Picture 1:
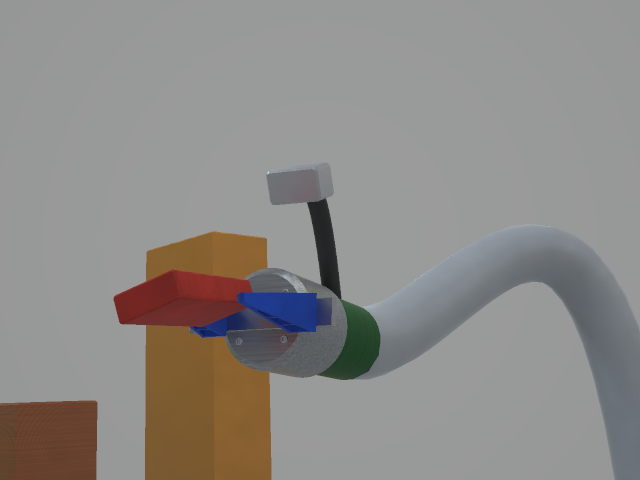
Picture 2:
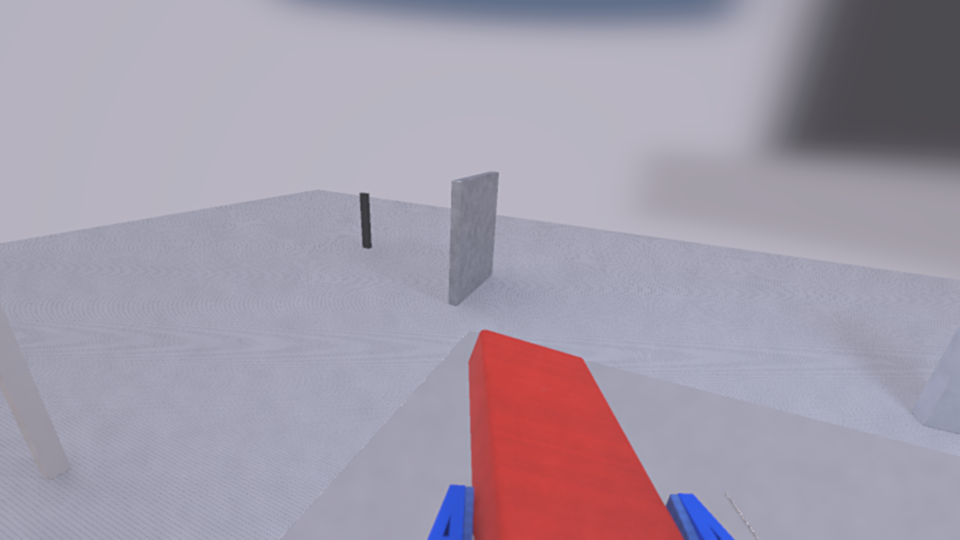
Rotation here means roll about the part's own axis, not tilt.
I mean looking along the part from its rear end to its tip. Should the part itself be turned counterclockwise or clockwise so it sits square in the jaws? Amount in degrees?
17° counterclockwise
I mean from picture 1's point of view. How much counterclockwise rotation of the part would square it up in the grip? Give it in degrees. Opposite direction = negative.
-17
